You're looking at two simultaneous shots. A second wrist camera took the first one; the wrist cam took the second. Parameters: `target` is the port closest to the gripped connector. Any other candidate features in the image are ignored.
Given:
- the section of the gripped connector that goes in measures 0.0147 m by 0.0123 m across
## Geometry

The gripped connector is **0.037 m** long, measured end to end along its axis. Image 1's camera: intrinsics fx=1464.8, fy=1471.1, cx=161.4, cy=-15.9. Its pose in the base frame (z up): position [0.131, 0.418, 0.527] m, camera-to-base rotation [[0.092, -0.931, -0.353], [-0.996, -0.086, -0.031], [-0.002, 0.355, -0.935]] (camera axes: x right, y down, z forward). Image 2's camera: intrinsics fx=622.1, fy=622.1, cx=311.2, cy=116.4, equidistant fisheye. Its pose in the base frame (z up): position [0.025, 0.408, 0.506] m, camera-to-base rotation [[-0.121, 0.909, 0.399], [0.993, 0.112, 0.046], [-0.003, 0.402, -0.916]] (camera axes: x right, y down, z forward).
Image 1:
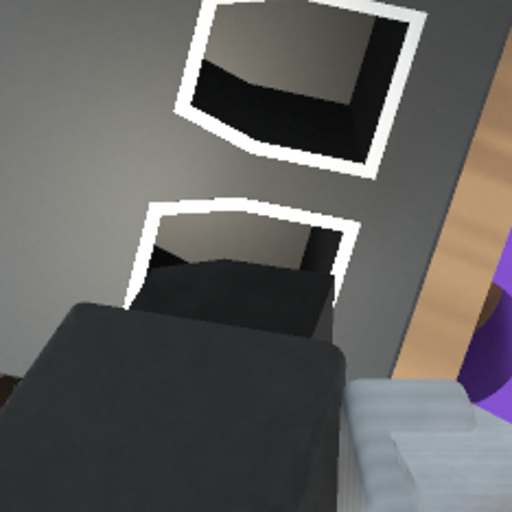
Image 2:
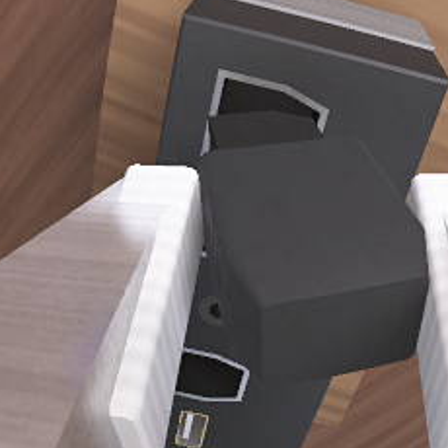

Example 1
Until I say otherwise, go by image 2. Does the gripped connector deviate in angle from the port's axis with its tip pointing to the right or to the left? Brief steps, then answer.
Tip at (261, 149)
30 mm back along its center line: (324, 290)
If it were straight, that would be at (239, 283)
The difference has a component of 85.9 px to the right
At about 9.88 px/mm, that's 85.9 / 9.88 = 8.7 mm
Its tail end leans asin(8.7 / 30) = 17° that way, so its tip points to the left
Answer: left
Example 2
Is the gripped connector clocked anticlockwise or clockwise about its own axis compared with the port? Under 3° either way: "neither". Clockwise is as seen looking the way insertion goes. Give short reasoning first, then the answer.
Across its tip, its midline runs from (209, 155) to (310, 144)
Matched to the port, that would run from (210, 144) to (309, 154)
So it's rolled about 13° anticlockwise
Answer: anticlockwise
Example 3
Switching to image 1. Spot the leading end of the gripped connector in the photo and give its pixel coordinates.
(241, 329)
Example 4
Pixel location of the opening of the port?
(236, 278)
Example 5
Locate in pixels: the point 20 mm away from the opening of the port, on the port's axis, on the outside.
(249, 430)
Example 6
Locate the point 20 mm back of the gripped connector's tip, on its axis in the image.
(170, 480)
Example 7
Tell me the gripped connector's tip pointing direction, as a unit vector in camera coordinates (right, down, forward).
[0.29, -0.29, 0.91]
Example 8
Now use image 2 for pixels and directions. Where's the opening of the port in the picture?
(264, 127)
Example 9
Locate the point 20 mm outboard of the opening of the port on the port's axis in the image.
(253, 194)
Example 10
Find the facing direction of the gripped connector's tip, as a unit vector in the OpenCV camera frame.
[-0.28, -0.44, 0.85]
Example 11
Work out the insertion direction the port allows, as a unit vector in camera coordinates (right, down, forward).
[0.00, -0.40, 0.92]
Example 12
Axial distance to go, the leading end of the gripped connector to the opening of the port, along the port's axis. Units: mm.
7.5 mm
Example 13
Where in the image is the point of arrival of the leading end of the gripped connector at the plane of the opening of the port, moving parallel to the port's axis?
(264, 127)
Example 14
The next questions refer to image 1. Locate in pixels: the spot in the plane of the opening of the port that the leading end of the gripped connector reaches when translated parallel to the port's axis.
(236, 278)
